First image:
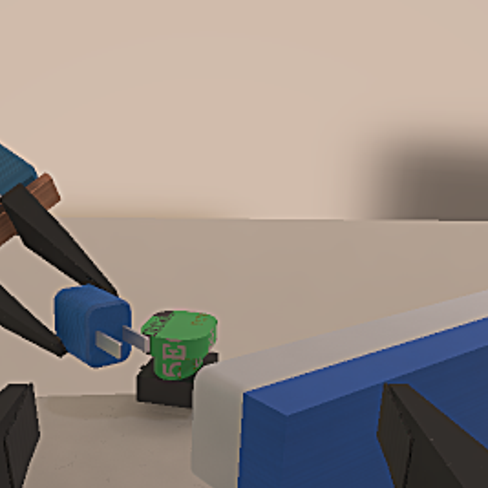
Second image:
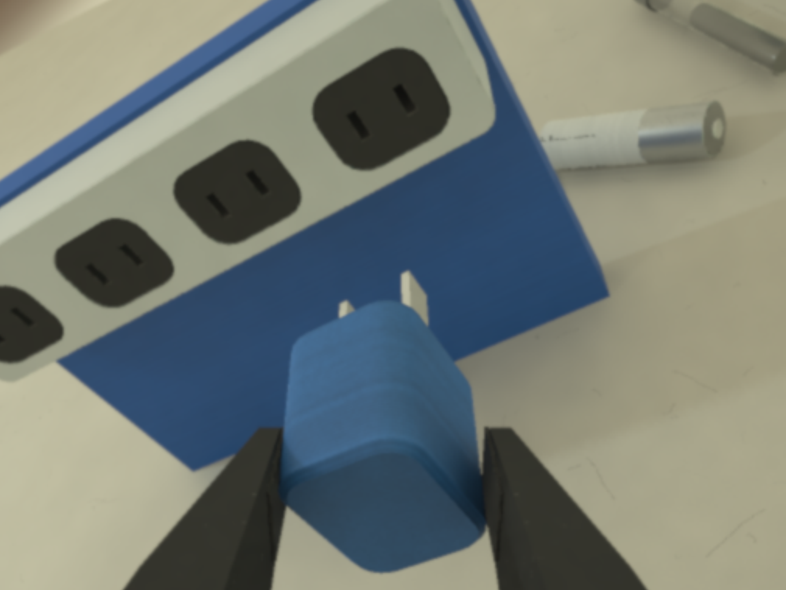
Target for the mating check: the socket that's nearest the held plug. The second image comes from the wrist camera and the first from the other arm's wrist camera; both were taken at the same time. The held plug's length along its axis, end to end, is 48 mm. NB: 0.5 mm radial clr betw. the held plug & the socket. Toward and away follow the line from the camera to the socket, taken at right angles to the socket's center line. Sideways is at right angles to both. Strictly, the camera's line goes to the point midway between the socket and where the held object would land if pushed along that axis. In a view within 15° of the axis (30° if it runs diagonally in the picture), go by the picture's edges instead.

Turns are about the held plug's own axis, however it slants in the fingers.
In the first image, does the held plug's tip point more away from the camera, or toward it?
Toward
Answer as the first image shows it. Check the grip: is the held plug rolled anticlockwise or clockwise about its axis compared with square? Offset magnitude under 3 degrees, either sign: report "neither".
Clockwise
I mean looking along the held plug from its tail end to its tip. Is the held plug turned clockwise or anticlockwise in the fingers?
Anticlockwise
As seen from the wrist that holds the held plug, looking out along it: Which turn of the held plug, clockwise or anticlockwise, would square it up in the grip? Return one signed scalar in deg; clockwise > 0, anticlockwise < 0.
+31
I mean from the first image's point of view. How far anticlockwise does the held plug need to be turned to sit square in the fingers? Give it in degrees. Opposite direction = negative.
+31
